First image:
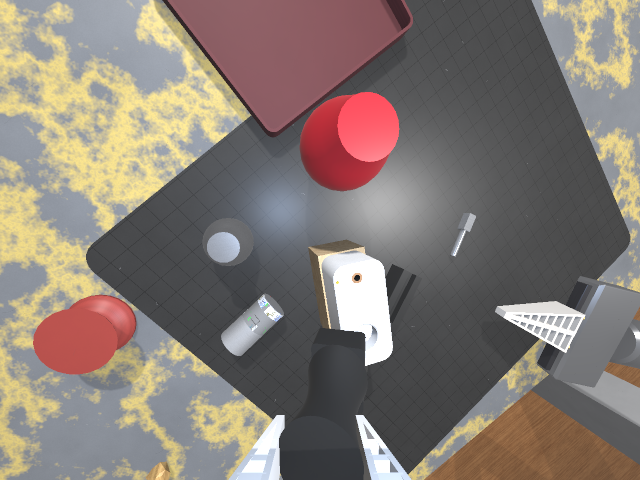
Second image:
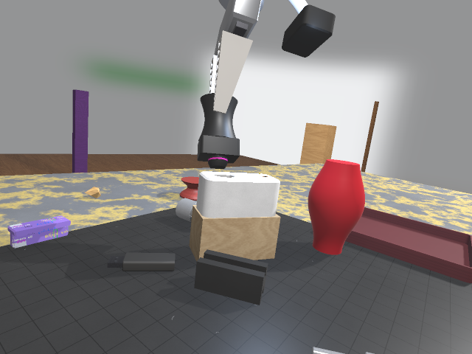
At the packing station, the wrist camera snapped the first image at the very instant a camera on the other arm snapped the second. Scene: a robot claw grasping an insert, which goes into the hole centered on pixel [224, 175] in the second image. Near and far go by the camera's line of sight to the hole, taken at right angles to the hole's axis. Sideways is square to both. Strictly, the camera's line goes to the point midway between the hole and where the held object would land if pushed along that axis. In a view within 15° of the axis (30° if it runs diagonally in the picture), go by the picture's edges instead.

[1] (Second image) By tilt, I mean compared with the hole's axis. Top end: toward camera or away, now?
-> away

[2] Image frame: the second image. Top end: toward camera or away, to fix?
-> toward

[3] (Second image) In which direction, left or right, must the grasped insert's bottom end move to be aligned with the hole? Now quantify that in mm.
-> 7 mm right

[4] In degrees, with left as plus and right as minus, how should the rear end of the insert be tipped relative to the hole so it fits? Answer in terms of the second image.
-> -5°

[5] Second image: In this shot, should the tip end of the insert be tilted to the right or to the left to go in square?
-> It should be tilted to the left.

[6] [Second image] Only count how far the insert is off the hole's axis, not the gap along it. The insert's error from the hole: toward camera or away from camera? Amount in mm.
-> Away from camera, 16 mm.

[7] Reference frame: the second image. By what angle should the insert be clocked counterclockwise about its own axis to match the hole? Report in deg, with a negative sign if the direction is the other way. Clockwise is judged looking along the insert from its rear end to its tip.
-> 9

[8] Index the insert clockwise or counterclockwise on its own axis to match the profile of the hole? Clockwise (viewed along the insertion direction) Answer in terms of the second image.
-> Counterclockwise
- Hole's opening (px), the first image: (365, 338)
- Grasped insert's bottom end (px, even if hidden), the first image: (343, 350)
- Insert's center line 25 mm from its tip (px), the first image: (337, 375)
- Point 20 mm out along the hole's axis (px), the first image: (378, 355)
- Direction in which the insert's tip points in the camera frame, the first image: [0.22, -0.14, 0.97]
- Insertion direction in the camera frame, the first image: [-0.22, -0.13, 0.97]
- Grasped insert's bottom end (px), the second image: (217, 167)
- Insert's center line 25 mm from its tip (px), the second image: (218, 144)
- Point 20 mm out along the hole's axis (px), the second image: (226, 154)
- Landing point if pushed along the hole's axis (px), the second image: (217, 171)
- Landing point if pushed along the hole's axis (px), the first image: (341, 347)

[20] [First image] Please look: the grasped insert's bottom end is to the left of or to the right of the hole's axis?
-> Left

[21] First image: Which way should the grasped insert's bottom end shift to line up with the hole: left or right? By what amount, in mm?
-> 16 mm right
